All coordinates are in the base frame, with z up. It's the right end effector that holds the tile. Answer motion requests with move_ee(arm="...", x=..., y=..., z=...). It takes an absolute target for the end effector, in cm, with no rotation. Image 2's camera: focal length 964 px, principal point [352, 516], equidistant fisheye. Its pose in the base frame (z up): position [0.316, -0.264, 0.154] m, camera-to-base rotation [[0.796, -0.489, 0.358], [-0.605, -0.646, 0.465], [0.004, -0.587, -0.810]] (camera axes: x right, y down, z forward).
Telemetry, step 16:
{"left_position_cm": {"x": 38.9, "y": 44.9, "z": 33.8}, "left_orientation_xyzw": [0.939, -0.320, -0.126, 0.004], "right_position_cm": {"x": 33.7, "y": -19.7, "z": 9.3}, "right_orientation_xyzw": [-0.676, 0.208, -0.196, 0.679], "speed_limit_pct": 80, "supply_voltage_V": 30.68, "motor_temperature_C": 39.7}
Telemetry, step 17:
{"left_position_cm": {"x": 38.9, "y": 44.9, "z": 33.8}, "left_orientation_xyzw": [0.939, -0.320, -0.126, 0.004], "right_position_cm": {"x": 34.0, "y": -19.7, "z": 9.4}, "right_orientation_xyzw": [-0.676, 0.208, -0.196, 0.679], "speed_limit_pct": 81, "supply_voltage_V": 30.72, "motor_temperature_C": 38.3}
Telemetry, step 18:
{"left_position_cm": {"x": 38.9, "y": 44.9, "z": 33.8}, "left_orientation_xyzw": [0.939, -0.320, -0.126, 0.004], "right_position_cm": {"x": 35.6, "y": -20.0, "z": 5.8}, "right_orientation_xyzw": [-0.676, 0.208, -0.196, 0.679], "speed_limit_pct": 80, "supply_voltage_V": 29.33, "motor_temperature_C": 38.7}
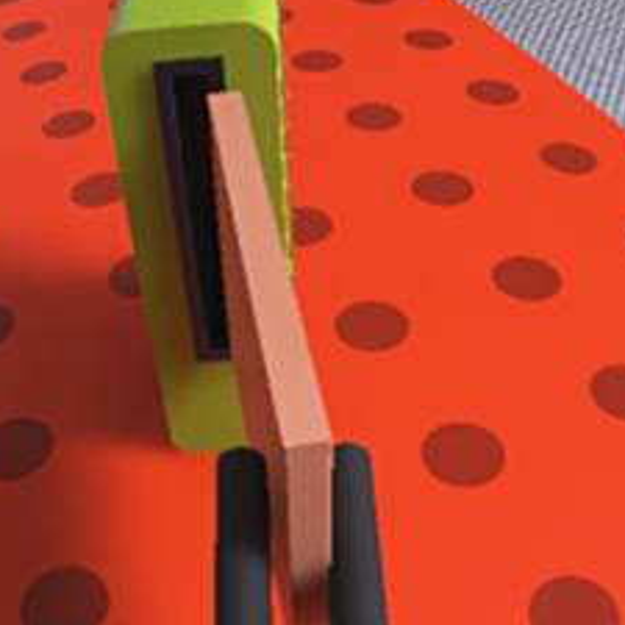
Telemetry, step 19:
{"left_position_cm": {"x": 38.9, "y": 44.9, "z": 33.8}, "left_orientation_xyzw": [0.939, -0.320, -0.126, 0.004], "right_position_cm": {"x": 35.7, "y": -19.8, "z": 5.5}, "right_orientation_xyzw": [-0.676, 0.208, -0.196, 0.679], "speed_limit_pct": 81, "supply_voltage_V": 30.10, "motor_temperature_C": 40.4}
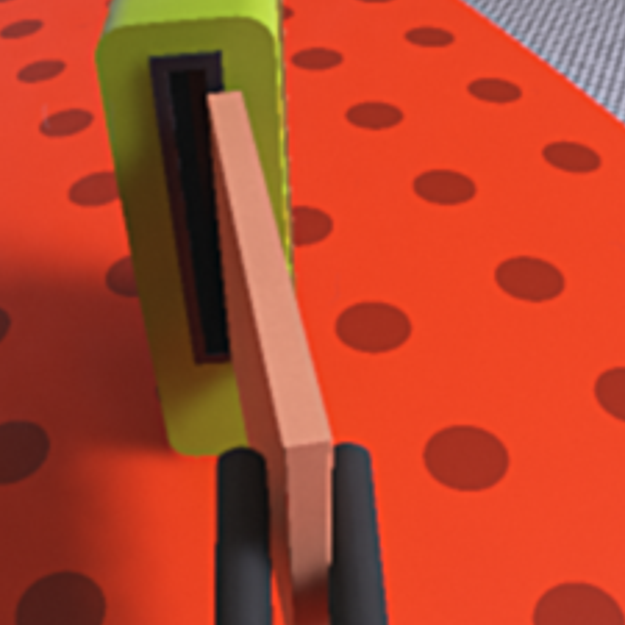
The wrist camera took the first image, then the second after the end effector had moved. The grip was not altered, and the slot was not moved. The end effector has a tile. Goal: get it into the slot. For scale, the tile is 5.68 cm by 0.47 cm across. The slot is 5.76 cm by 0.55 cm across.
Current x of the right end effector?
35.7
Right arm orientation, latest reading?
[-0.676, 0.208, -0.196, 0.679]
